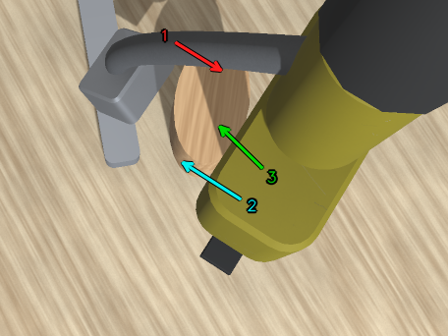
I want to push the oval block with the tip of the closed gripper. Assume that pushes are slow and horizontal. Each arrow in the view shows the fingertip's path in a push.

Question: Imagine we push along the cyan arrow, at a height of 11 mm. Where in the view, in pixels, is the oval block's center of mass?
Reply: (208, 109)

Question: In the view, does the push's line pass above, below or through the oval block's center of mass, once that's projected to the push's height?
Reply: Below it

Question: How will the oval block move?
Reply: It slides, and turns clockwise by about 20° (seen from above).
